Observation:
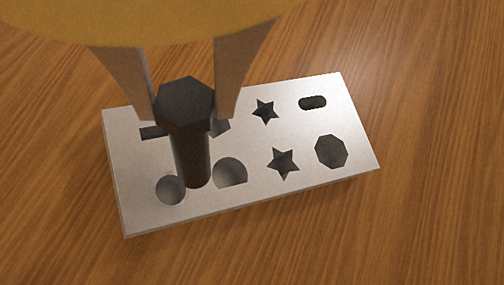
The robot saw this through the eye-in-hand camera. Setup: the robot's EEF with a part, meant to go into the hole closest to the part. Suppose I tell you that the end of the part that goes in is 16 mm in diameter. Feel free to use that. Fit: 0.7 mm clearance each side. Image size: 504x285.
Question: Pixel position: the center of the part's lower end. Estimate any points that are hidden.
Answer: (194, 175)
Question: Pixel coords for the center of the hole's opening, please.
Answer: (171, 189)
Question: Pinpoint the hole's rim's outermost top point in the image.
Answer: (171, 173)
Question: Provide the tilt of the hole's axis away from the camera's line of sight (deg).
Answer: 14 deg
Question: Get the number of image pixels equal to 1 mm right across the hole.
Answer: 1.8
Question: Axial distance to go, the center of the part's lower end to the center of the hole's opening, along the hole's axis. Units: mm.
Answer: Unclear from nearly end-on: about 27 to 50 mm. A look from the side would settle it.
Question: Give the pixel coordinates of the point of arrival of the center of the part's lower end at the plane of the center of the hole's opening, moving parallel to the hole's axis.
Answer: (181, 189)
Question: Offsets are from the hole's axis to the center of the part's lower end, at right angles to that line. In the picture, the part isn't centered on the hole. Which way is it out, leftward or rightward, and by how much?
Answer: Rightward, 5.6 mm
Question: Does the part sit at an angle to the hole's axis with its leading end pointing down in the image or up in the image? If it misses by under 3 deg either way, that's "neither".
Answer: Down
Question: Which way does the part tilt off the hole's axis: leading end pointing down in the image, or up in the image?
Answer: Down
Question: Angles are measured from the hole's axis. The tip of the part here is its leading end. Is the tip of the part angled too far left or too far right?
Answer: Too far right
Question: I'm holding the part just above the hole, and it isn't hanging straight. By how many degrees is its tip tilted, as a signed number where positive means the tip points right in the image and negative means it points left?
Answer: 16°
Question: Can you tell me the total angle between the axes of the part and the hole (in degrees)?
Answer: 20 deg
